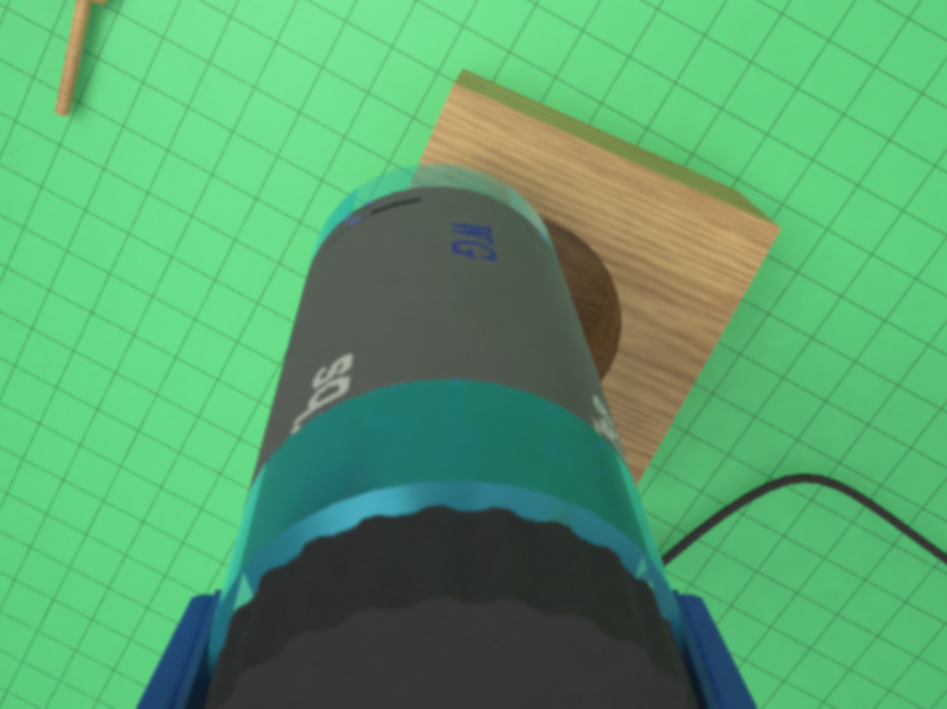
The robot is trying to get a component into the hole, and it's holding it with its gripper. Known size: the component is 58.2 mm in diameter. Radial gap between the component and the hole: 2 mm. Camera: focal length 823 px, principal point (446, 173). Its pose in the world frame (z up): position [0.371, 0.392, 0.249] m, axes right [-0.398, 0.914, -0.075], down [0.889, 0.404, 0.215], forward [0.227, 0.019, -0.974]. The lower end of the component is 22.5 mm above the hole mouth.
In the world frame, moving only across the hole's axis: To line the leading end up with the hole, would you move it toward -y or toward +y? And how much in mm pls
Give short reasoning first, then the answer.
Move to the right ≈ 19.4 mm, along [-0.30, 0.95, 0.00]
Move further from the camera ≈ 19.3 mm, along [0.95, 0.30, 0.00]
y: 19.4 × 0.95 + 19.3 × 0.3 = 24.2 mm
Final answer: +y, 24.2 mm
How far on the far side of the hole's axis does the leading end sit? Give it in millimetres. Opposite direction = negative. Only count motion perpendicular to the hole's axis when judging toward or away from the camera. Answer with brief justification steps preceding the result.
Leading end at (433, 274), hole at (505, 323)
Gap along the axis ≈ 22.5 mm
Pushed straight in, it lands at (441, 246)
Its miss has a component of 68.0 px nearer to the camera
Scale that way ≈ 3.53 px/mm
Offset = 68.0 / 3.53 = 19.3 mm
Final answer: -19.3
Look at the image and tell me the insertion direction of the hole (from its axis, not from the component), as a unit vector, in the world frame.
[0.00, 0.00, -1.00]
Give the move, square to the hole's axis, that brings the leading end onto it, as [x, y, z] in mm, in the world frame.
[12.6, 24.2, 0.0]
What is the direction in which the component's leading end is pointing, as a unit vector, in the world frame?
[-0.09, -0.16, -0.98]
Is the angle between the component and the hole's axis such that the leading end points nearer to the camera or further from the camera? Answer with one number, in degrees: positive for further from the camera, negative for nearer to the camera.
-8
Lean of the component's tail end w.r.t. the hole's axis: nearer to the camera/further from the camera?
Further
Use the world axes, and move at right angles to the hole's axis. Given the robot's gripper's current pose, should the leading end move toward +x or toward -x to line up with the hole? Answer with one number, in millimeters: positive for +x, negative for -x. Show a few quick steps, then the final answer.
Move to the right ≈ 19.4 mm, along [-0.30, 0.95, 0.00]
Move further from the camera ≈ 19.3 mm, along [0.95, 0.30, 0.00]
x: 19.4 × -0.3 + 19.3 × 0.95 = 12.5 mm
Final answer: +12.5
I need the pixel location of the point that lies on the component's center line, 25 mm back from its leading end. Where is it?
(435, 330)
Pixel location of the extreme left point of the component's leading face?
(320, 266)
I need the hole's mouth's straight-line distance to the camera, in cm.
22.6 cm
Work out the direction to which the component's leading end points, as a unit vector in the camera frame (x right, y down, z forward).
[-0.03, -0.36, 0.93]
